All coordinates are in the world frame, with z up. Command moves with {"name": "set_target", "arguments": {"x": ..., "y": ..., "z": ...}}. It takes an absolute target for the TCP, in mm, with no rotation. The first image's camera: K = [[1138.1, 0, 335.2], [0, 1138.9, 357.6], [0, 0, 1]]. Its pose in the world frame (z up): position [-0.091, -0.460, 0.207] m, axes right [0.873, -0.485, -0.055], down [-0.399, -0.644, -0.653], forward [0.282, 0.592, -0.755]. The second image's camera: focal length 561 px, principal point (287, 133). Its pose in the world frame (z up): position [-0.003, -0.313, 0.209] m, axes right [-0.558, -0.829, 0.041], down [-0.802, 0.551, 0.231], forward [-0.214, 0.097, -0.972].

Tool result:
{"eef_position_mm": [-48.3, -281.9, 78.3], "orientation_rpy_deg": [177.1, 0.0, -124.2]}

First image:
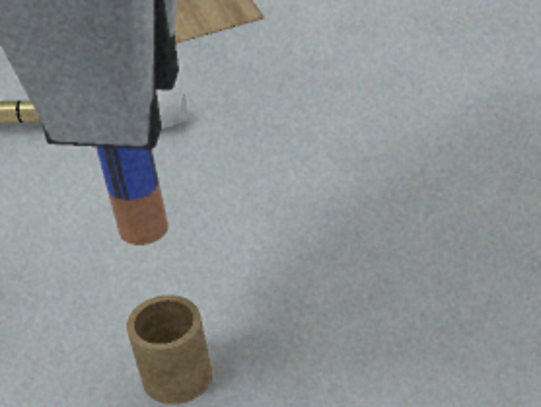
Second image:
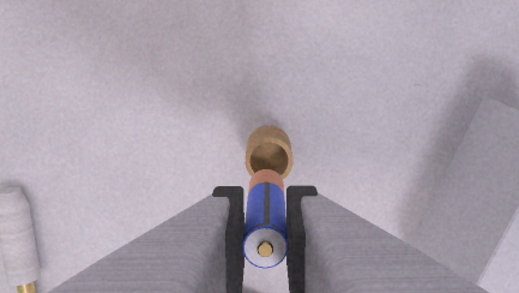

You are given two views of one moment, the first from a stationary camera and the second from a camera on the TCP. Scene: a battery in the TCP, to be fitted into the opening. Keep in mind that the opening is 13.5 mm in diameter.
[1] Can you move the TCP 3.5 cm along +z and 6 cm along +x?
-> {"name": "set_target", "arguments": {"x": 11.7, "y": -281.9, "z": 113.3}}

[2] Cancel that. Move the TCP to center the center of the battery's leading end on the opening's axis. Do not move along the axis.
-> {"name": "set_target", "arguments": {"x": -49.1, "y": -282.6, "z": 78.3}}
